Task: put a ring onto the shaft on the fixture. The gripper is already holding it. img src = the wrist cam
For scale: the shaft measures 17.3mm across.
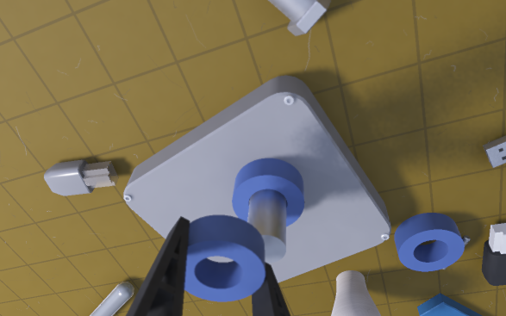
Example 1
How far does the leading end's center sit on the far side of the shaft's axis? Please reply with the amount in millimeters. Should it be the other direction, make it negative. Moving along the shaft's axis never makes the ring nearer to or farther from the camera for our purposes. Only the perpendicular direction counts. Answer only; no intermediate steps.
-8.2
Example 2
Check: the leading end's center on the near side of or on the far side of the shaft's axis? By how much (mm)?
Near side, 8.2 mm
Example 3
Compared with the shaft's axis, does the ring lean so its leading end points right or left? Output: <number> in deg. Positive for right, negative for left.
-2
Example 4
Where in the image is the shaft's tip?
[265, 249]
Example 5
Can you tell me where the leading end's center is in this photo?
[221, 246]
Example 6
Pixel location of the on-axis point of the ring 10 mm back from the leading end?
[219, 265]
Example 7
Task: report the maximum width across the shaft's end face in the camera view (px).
41 px
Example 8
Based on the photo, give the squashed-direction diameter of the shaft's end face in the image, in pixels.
28 px
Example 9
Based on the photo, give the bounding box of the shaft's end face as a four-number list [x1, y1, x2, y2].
[244, 235, 286, 263]
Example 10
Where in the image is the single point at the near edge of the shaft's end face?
[267, 235]
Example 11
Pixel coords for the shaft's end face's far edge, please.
[263, 263]
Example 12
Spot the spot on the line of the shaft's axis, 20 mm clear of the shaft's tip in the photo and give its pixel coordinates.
[263, 287]
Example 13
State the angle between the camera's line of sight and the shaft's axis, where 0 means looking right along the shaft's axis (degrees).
47°
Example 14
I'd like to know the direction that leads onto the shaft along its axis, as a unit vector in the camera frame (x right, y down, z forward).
[0.10, -0.67, 0.74]
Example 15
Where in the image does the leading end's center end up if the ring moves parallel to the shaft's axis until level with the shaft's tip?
[224, 231]
